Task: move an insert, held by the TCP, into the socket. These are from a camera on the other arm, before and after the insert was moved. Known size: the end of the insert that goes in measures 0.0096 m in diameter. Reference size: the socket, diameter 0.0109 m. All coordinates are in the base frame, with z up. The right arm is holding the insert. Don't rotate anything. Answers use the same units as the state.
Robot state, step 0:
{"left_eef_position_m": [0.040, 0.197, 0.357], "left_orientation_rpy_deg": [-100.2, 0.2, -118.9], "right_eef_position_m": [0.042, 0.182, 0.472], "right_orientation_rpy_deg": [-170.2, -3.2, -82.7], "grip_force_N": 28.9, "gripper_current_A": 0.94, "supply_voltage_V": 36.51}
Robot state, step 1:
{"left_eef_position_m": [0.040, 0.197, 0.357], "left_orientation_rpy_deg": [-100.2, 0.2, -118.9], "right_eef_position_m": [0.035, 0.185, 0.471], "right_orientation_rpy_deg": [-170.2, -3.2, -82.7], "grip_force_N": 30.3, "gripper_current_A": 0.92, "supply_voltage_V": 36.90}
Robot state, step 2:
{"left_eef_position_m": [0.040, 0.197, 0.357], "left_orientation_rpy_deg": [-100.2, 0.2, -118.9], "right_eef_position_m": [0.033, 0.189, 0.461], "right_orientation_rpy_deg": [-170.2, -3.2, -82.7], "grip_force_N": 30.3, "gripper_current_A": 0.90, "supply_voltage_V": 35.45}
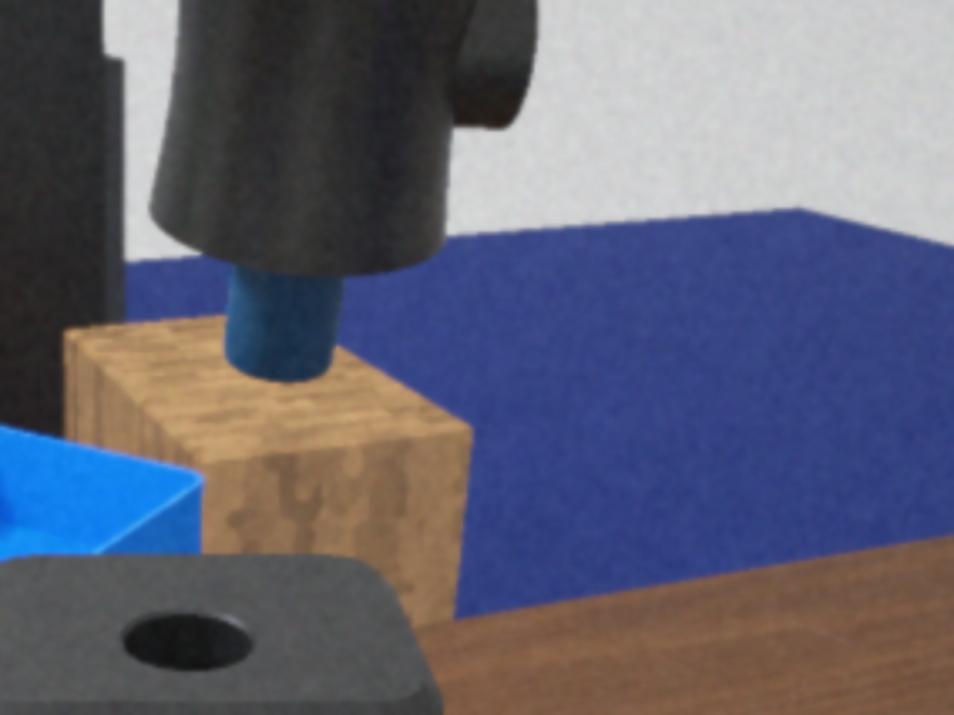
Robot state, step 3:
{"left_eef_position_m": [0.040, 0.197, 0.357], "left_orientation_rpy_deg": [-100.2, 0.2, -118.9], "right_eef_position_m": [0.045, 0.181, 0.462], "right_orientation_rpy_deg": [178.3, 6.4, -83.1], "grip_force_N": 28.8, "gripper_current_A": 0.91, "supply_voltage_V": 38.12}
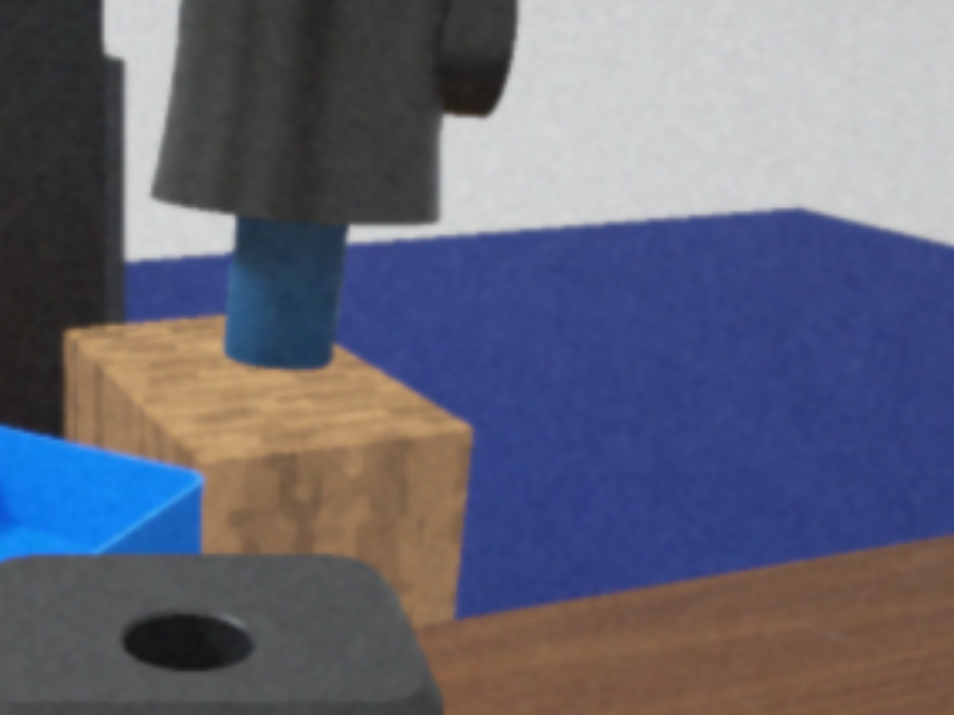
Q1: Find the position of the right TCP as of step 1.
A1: [0.035, 0.185, 0.471]
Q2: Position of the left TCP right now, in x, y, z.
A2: [0.040, 0.197, 0.357]
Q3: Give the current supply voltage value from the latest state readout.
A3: 38.12 V
